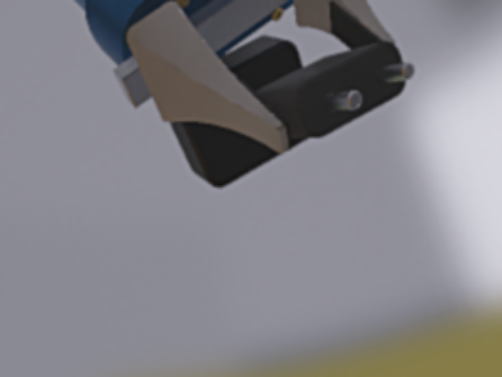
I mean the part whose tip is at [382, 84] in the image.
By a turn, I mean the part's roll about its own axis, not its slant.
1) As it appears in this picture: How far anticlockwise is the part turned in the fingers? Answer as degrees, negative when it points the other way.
-8

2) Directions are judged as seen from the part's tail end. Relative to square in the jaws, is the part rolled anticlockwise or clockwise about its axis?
anticlockwise

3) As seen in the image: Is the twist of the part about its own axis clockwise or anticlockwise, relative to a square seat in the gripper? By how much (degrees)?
clockwise, 8°
